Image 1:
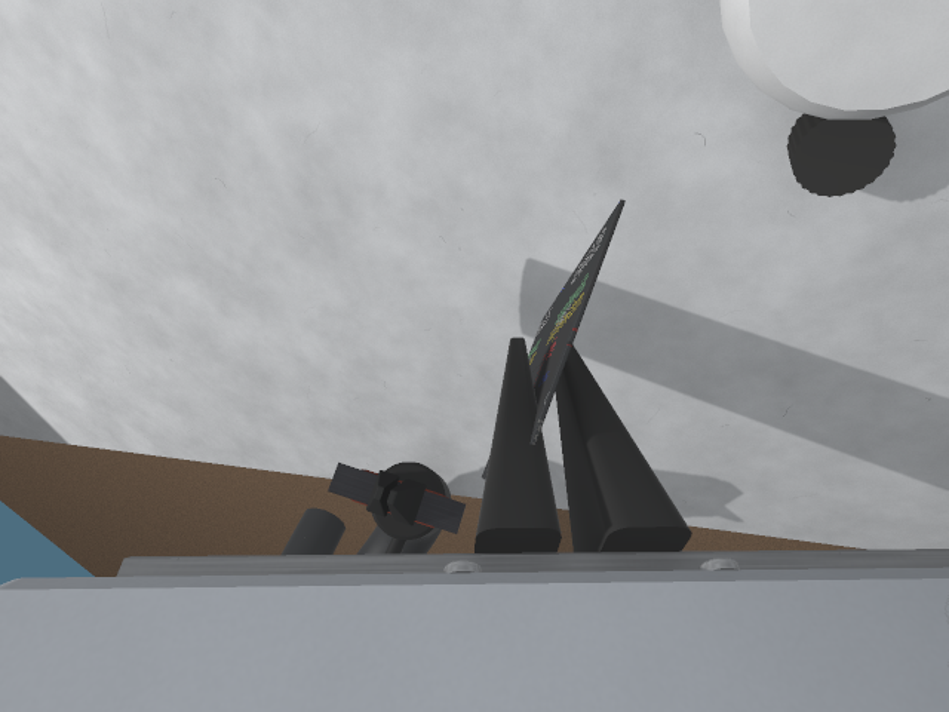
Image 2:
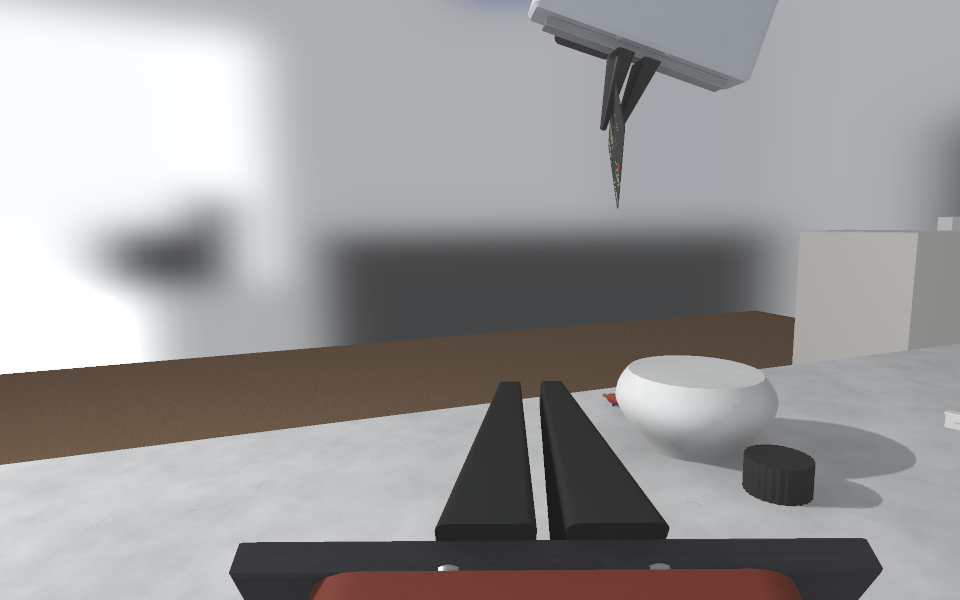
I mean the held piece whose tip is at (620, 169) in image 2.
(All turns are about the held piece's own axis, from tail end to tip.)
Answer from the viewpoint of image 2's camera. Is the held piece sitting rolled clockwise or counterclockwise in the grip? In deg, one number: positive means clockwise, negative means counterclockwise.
-22
